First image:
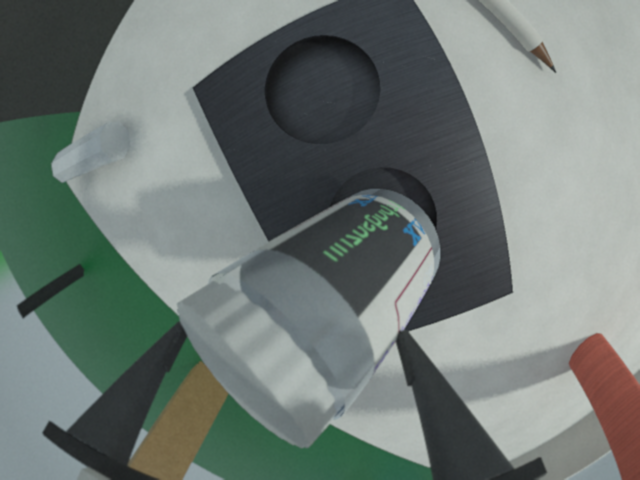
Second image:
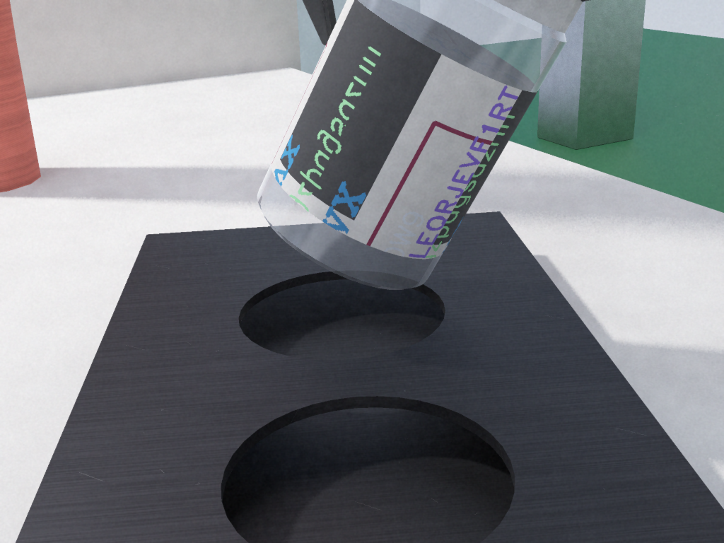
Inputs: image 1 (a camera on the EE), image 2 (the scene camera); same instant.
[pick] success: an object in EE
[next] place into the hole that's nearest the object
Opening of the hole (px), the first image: (383, 223)
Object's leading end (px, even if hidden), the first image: (384, 244)
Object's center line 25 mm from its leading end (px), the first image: (362, 267)
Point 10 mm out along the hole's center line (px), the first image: (383, 228)
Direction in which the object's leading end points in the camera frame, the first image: [0.61, -0.41, 0.68]
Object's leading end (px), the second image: (342, 236)
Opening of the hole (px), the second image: (342, 310)
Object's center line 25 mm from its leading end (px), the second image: (376, 172)
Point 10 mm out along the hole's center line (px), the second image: (340, 283)
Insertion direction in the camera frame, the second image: [0.04, 0.92, 0.39]
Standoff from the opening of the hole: 25 mm
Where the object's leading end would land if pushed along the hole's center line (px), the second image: (345, 305)
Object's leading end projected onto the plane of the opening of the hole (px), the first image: (382, 229)

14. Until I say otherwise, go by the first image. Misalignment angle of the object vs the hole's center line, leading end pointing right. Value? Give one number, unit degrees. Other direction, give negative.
28

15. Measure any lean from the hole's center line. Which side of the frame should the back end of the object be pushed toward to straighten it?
Right

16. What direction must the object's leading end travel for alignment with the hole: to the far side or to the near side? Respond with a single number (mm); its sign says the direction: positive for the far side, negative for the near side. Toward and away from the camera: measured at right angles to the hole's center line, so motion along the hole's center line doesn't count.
-4

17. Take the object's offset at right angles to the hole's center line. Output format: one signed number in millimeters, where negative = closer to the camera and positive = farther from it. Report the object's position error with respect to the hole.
4

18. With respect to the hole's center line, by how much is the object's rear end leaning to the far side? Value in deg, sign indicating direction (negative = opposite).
1

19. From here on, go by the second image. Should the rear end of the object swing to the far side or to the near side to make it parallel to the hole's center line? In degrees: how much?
4 deg to the far side

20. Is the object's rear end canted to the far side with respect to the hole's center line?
No
